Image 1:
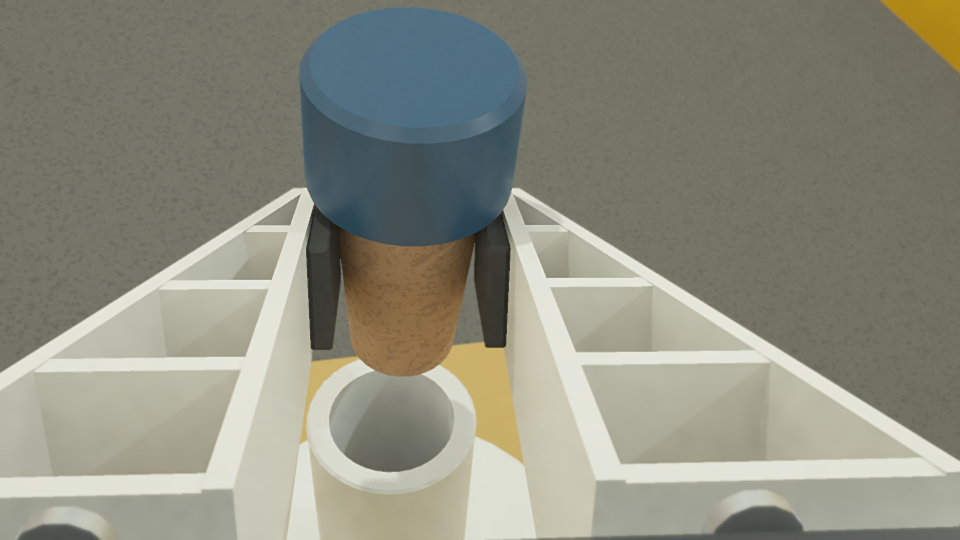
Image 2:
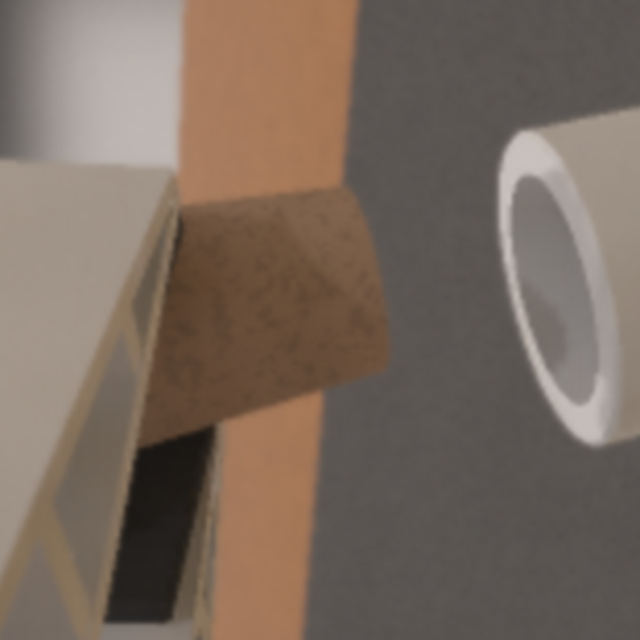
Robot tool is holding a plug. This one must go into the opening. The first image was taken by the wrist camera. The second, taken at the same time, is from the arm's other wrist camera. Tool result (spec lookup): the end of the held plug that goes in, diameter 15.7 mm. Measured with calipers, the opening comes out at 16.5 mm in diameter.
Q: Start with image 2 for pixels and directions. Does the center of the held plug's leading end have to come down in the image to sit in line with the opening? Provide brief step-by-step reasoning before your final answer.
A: Tip at (362, 278), opening at (551, 289)
Gap along the axis ≈ 12.2 mm
Pushed straight in, it lands at (532, 239)
Its miss has a component of 53.6 px up in the image
Scale that way ≈ 14.29 px/mm
Offset = 53.6 / 14.29 = 3.8 mm
So: yes

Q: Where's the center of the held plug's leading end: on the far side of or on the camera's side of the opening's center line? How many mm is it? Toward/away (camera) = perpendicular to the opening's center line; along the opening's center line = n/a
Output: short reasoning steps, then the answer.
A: Image 2: tip at (362, 278), opening at (551, 289)
Image 1: tip at (402, 335), opening at (392, 418)
Let g be the gap along the axis, d the offset away from image 2's camera, and s the offset downward in image 2
s ≈ -3.7 mm
In image 2 it looks 12.2 mm out along the axis: 0.96 g + 0.28 d + 0.01 s = 12.2
In image 1 it looks 1.3 mm across the axis (right is positive): -0.74 d - 0.67 s = 1.3
Solving: g = 12.3 mm, d = 1.6 mm
So: far side, 1.6 mm
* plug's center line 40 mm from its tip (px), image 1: (414, 69)
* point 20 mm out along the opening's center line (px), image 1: (391, 318)
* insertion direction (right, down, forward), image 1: [-0.06, 0.70, 0.71]
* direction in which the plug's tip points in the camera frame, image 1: [-0.09, 0.70, 0.71]
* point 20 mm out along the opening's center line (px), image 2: (262, 360)
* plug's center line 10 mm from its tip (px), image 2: (212, 310)
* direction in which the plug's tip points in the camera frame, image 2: [0.93, -0.19, 0.33]
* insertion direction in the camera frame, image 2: [0.93, -0.21, 0.31]
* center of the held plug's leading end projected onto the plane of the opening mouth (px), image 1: (401, 394)

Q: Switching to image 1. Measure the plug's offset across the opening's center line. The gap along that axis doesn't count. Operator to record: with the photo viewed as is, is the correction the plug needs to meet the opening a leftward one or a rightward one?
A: Leftward

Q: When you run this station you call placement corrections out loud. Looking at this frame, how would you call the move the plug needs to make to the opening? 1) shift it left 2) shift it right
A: 1
